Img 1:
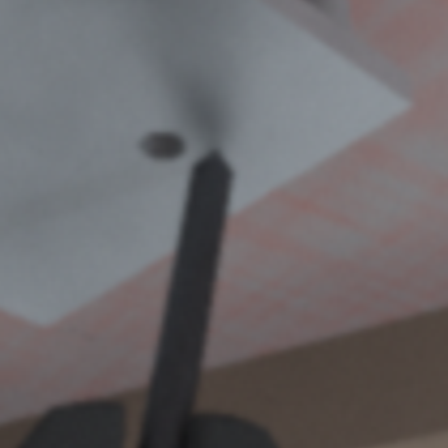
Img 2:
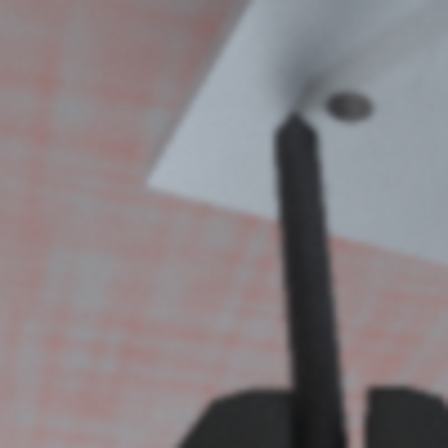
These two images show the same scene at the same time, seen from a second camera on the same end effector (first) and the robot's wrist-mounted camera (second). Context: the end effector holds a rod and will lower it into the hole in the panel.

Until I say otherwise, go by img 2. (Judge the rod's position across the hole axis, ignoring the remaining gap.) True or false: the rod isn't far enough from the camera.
False

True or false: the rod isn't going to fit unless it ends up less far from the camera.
True

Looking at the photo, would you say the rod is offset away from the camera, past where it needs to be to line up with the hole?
Yes

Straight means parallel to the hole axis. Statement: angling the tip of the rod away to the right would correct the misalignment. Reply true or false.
true

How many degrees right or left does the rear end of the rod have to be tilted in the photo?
7° left.

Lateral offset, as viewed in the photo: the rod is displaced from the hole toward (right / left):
Left

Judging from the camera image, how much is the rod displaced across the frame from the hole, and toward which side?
5.0 mm toward the left

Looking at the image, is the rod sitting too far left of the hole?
Yes
